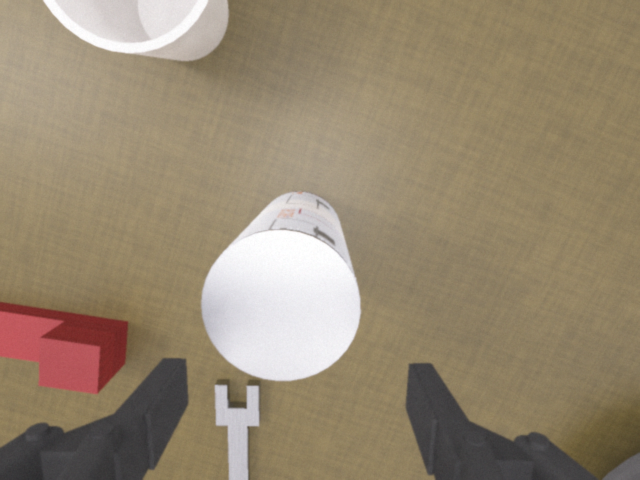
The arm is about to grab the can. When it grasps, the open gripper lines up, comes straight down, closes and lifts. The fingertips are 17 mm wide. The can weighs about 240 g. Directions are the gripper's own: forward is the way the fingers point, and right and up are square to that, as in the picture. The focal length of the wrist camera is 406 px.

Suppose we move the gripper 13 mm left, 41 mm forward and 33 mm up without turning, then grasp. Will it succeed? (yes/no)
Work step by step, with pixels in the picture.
Open fingertips: [183, 253] and [360, 256]
Their height above the table: 99 mm
Way in: clear.
The fingers overlap it by 35 mm from their tips.
Width at the pads: 54 mm
Once gripped, the pads press on it about 5° from head-on.
Weight: about 240 g
Center of mass: [293, 257], 9 mm horizontally from the middle of where it's gripped
The pads can hold that.
Answer: yes
